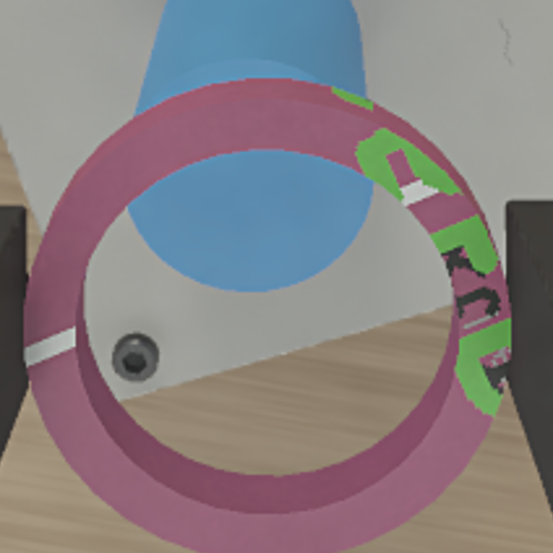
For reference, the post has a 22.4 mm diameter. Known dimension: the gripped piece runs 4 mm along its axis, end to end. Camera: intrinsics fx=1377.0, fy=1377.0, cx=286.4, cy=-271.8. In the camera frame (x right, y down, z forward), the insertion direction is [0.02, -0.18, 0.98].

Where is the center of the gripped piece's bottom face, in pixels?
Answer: (268, 303)
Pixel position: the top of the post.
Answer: (247, 177)
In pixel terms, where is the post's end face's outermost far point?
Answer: (240, 291)
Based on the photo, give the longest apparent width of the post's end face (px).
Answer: 252 px
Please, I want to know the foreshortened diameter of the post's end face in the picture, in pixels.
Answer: 232 px
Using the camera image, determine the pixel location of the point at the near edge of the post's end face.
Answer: (255, 58)
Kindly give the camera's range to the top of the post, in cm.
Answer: 12.8 cm
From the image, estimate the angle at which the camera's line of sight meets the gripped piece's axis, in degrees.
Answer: 29°
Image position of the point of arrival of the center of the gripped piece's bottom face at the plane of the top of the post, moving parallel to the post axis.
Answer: (273, 190)
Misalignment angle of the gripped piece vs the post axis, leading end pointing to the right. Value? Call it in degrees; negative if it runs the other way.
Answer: 0
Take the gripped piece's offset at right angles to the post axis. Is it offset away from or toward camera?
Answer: Away
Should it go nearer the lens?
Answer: Yes
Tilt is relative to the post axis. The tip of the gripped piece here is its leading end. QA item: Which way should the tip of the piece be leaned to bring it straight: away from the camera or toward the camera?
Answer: The tip should be leaned 4° toward the camera.
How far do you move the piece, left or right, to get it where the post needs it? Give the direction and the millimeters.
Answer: 2 mm left
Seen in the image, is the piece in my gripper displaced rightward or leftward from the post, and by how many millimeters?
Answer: Rightward, 2 mm
